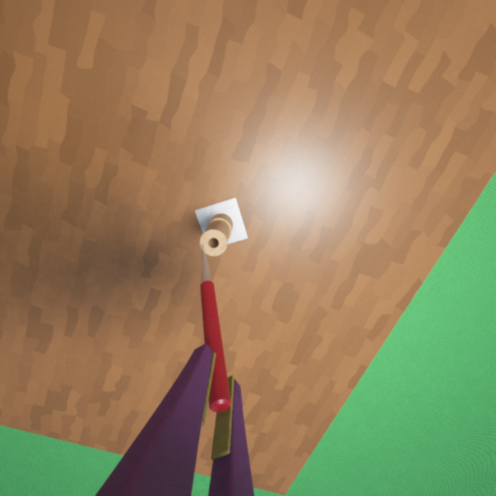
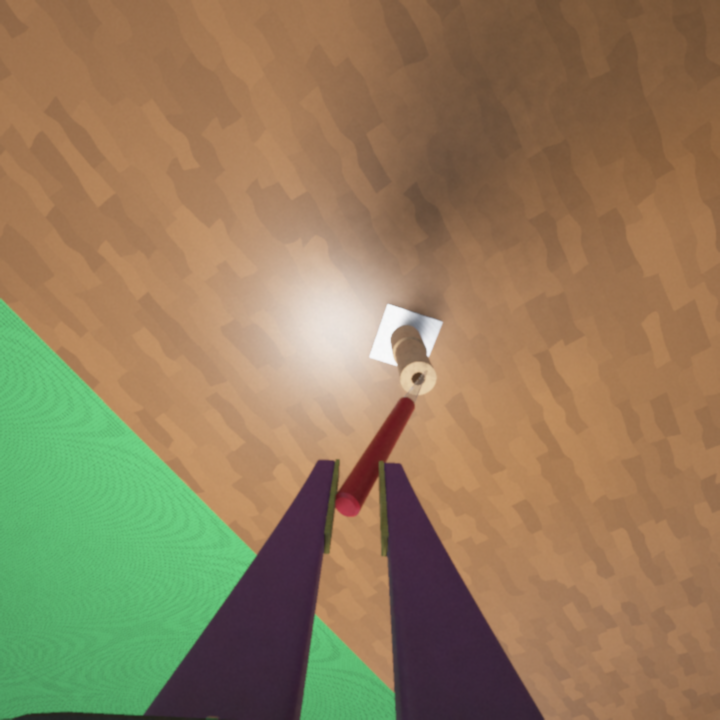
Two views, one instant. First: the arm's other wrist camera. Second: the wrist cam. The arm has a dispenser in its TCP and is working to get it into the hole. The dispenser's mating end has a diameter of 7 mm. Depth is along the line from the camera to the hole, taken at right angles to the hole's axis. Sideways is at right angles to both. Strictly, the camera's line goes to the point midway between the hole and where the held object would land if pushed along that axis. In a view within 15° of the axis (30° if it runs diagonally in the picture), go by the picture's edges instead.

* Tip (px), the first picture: (202, 245)
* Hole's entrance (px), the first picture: (213, 243)
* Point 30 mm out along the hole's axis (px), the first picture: (208, 253)
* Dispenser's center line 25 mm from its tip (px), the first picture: (204, 263)
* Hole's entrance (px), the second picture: (418, 378)
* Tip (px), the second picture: (426, 371)
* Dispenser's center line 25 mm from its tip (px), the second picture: (417, 386)
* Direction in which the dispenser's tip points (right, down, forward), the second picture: [0.36, -0.31, 0.88]
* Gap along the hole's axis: 4.9 mm
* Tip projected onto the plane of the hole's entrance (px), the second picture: (425, 368)
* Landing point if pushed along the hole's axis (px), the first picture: (203, 243)
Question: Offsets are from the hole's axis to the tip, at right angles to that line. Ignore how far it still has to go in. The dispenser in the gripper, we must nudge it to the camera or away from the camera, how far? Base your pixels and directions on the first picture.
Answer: To the camera, 4.6 mm.
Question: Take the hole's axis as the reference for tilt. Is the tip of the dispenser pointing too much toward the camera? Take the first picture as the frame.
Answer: Yes
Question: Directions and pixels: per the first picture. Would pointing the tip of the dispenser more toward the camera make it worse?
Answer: Yes
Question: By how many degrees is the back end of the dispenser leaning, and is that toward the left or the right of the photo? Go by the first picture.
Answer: 18°, toward the right.
